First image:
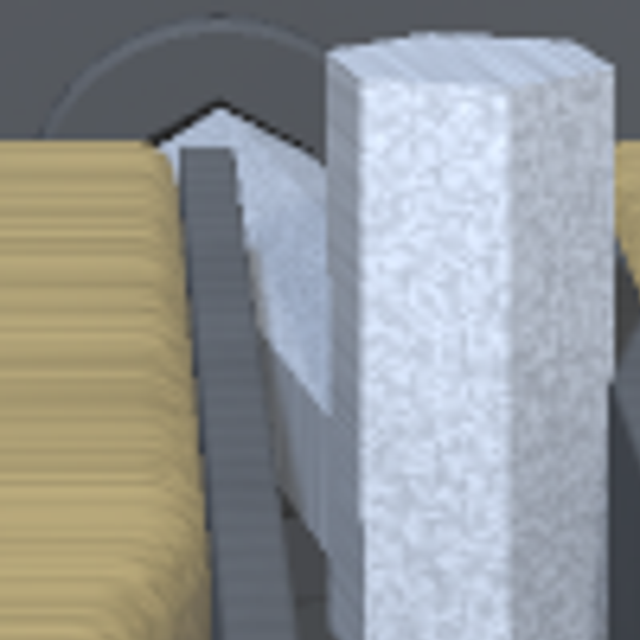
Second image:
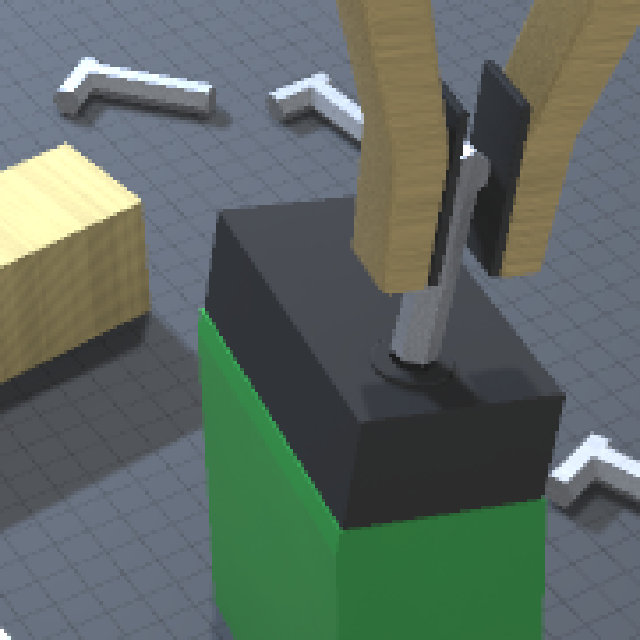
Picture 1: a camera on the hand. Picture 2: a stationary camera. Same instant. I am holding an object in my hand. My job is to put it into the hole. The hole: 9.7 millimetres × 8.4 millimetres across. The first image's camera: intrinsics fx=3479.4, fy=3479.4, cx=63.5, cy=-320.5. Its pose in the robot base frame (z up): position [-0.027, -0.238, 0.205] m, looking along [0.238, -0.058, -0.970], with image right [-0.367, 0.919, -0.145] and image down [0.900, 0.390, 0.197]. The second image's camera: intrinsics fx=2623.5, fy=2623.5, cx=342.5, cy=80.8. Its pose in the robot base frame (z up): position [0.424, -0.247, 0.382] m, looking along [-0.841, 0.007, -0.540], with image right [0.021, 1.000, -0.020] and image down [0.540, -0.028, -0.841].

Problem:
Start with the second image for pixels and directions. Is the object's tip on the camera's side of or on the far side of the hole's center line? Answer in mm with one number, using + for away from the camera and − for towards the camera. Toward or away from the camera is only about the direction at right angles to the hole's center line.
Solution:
0
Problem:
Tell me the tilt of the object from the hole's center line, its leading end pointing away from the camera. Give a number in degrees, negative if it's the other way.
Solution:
-10
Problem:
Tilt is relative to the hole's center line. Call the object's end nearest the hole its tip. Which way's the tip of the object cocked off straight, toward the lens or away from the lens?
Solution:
Toward
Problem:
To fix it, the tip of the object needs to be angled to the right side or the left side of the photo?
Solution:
It needs to be angled to the right side.
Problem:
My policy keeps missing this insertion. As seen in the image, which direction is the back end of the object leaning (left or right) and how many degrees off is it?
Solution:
Right, 2 degrees
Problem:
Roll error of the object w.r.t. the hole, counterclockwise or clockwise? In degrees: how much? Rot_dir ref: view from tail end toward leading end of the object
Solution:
0°
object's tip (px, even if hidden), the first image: [219, 211]
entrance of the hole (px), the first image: [217, 205]
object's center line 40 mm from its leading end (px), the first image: [465, 497]
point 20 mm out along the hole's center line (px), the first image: [257, 389]
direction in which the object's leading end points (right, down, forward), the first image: [-0.15, -0.08, 0.99]
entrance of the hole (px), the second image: [413, 359]
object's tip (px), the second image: [413, 355]
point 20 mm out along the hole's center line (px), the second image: [429, 272]
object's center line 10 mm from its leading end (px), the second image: [424, 309]
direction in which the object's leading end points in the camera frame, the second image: [-0.20, 0.92, 0.33]
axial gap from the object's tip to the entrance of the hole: 1 mm
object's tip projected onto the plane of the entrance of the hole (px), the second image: [413, 359]
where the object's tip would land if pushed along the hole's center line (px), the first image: [217, 205]
